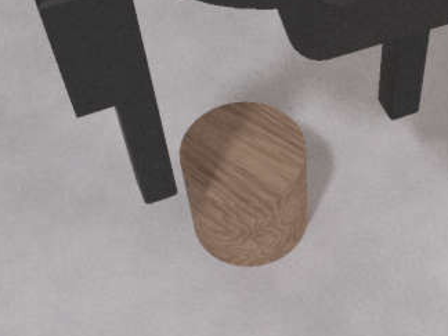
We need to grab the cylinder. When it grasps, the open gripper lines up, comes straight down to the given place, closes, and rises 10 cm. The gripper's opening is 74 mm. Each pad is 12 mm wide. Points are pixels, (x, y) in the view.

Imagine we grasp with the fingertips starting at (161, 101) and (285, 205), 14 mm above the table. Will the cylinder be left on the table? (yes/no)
yes
